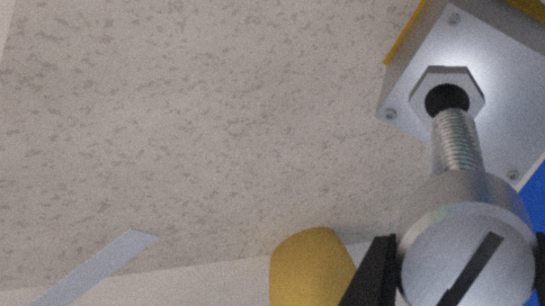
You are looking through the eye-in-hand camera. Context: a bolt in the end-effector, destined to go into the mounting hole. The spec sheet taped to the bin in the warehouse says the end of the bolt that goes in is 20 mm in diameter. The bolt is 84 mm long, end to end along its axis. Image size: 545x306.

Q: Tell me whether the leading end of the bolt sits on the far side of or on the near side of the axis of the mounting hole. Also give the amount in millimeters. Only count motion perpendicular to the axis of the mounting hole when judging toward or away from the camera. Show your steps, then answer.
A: Tip at (453, 128), mounting hole at (447, 103)
Gap along the axis ≈ 11.6 mm
Pushed straight in, it lands at (452, 113)
Its miss has a component of 10.1 px to the far side
Scale that way ≈ 1.91 px/mm
Offset = 10.1 / 1.91 = 5.3 mm
Answer: 5.3 mm to the far side
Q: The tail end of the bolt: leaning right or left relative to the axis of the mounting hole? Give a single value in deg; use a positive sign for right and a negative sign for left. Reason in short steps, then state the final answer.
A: Tip at (453, 128)
50 mm back along its center line: (460, 195)
If it were straight, that would be at (456, 217)
The difference has a component of 4.6 px right
At about 3.06 px/mm, that's 4.6 / 3.06 = 1.5 mm
Its tail end leans asin(1.5 / 50) = 2° that way, so its tip points left
Answer: 2
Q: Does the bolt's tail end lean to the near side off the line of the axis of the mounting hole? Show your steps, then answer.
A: Tip at (453, 128)
50 mm back along its center line: (460, 195)
If it were straight, that would be at (456, 217)
The difference has a component of 19.9 px to the near side
At about 2.39 px/mm, that's 19.9 / 2.39 = 8.3 mm
Its tail end leans asin(8.3 / 50) = 10° that way, so its tip points to the far side
Answer: yes
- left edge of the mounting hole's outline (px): (424, 104)
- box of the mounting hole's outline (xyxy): [424, 83, 469, 122]
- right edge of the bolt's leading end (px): (474, 127)
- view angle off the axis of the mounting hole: 32°
